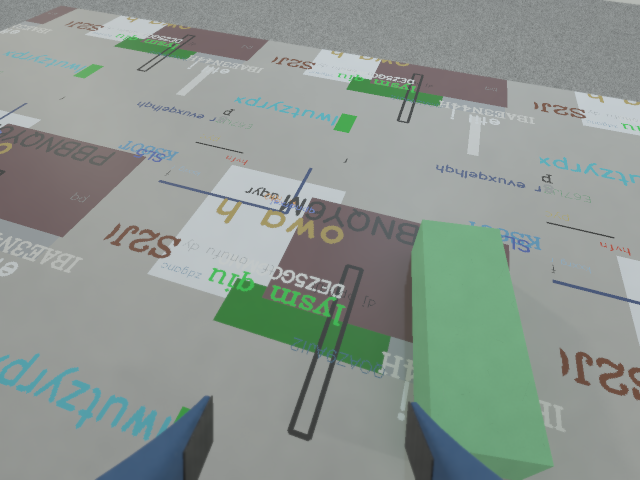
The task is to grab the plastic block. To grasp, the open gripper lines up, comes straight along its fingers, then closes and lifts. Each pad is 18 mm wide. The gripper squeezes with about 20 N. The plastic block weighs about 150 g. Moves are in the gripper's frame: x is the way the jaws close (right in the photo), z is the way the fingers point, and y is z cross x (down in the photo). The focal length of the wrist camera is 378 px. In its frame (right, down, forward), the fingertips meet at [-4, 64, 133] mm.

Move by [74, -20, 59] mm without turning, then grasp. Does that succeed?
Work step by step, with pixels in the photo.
Open fingertips: [394, 314] and [529, 318]
Their height above the table: 23 mm
Way in: clear.
The fingers overlap it by 21 mm from their tips.
Width at the pads: 47 mm
Once gripped, the pads press on it about 5° from head-on.
Weight: about 150 g
Center of mass: [463, 329]
The pads can hold that.
Answer: Yes

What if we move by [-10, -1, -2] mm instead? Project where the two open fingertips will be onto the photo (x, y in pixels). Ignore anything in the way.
[183, 419] and [379, 425]

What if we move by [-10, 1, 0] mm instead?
[184, 420] and [377, 426]

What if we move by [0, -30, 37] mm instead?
[236, 303] and [391, 308]

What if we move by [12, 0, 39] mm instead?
[264, 366] and [413, 371]

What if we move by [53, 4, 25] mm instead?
[356, 393] and [517, 398]

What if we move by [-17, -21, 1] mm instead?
[165, 358] and [361, 364]

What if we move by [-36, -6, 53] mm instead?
[169, 338] and [309, 343]
